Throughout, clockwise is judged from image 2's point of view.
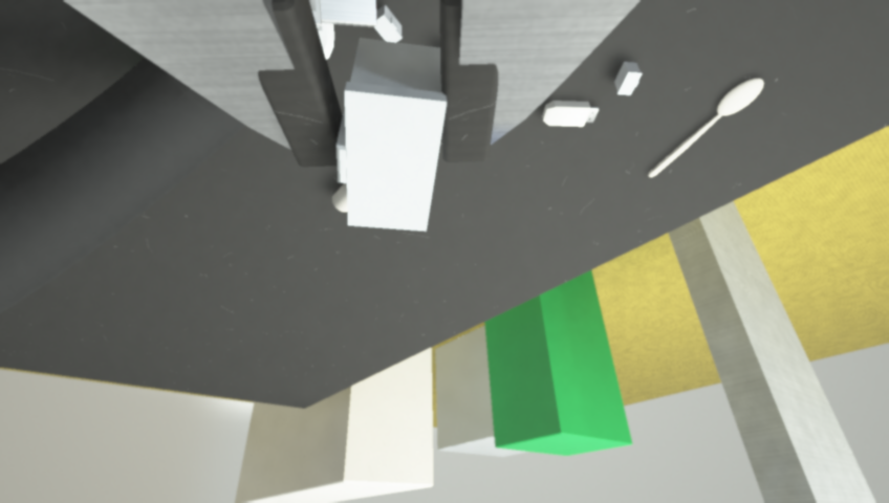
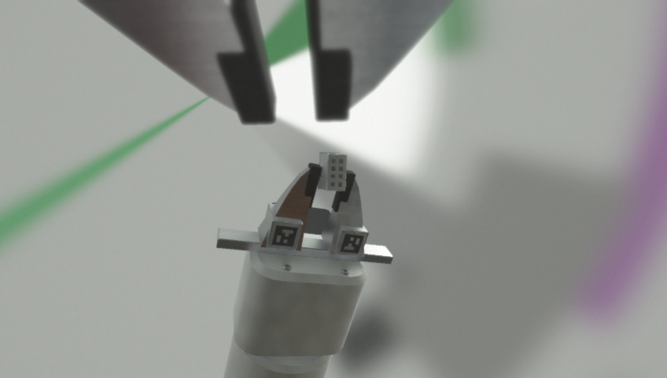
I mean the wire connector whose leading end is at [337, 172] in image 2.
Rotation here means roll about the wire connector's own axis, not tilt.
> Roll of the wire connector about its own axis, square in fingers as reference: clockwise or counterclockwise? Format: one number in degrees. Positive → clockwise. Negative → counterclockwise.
-9
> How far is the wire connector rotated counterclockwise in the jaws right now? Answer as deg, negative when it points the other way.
9
